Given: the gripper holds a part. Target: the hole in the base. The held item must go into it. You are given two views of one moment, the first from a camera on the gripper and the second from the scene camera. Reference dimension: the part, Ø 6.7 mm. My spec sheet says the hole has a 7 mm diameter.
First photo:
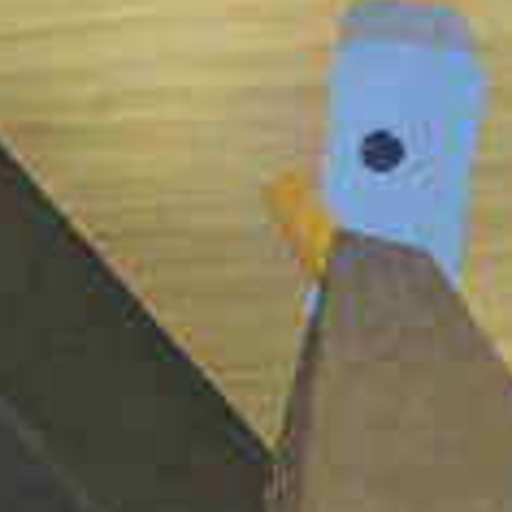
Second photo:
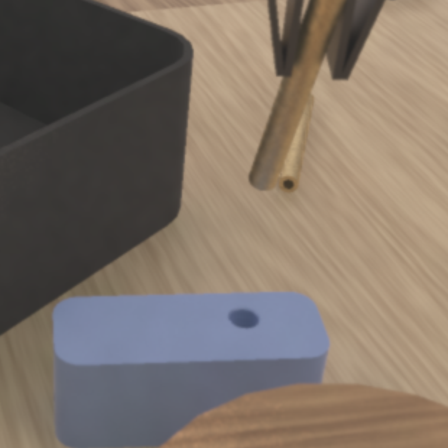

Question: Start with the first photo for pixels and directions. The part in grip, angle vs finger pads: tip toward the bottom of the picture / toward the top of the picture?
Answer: down
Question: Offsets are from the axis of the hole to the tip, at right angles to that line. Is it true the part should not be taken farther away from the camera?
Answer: No
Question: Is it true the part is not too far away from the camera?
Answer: Yes
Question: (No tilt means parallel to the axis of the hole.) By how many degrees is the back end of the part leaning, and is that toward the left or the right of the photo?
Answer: 17°, toward the right.
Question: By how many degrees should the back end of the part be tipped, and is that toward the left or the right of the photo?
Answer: 17°, toward the left.
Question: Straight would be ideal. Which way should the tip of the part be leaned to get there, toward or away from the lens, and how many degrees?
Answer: Toward the lens, 4°
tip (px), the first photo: (286, 194)
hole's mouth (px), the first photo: (381, 152)
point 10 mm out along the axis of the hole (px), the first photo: (380, 175)
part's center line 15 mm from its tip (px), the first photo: (311, 233)
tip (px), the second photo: (262, 180)
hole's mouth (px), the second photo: (244, 317)
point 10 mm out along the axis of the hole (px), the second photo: (248, 284)
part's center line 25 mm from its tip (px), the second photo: (290, 103)
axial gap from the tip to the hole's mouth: 30.4 mm
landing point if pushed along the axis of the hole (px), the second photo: (248, 282)
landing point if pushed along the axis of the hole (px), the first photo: (300, 122)
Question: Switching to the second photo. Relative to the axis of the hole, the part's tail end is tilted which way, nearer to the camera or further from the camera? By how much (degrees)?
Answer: 15 degrees nearer
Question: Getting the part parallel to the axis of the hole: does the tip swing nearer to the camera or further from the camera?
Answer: nearer
